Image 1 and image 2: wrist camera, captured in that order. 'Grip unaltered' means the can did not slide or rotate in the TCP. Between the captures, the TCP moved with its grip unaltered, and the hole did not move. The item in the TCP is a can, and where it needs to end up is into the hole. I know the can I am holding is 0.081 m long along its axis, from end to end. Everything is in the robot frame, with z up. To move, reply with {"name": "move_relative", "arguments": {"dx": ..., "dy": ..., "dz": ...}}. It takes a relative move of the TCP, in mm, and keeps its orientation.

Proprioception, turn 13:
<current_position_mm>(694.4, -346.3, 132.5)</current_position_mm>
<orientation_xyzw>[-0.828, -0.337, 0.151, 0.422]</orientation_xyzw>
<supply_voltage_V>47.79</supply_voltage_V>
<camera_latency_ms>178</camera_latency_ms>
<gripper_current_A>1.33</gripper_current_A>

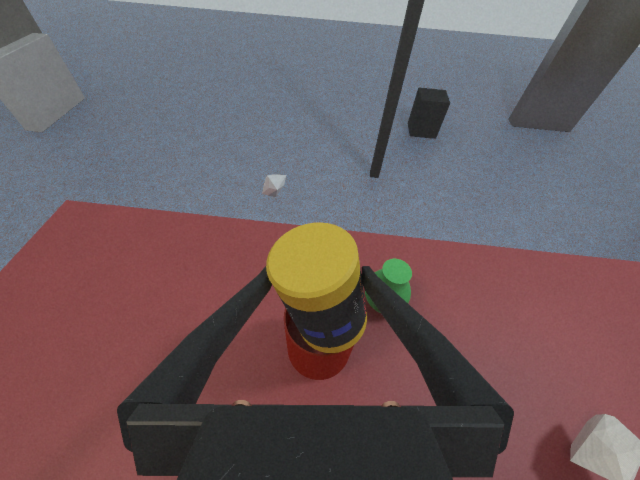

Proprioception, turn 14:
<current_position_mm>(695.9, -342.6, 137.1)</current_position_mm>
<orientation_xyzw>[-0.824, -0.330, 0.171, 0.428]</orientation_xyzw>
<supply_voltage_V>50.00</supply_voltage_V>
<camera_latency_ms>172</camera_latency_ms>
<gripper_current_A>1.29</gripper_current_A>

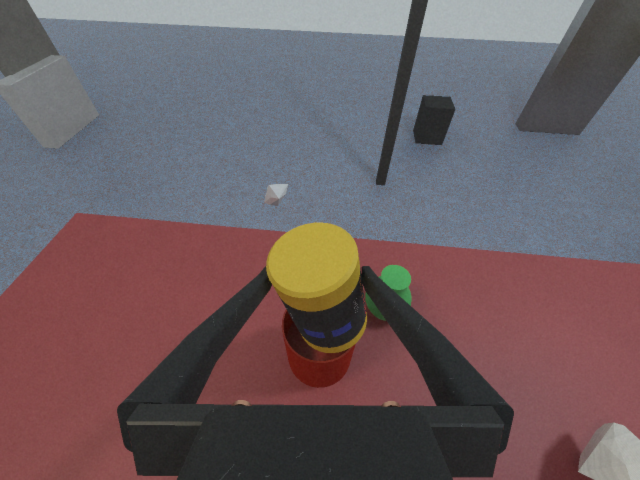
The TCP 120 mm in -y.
{"name": "move_relative", "arguments": {"dx": 0.0, "dy": -120.0, "dz": 0.0}}
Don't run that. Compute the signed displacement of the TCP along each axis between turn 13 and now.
(1.5, 3.7, 4.6)
